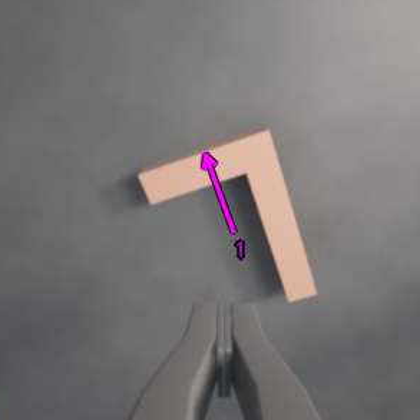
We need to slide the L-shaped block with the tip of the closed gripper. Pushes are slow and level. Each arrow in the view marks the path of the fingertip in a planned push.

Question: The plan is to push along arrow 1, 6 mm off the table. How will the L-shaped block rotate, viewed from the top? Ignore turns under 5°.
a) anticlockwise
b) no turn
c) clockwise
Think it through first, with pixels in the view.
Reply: The push goes from (233, 231) to (205, 155).
In the view, it goes mostly up.
The center of mass is at (249, 202).
The push's line passes left of the center of mass.
Pushing up, left of the center of mass, turns it clockwise.
Answer: c
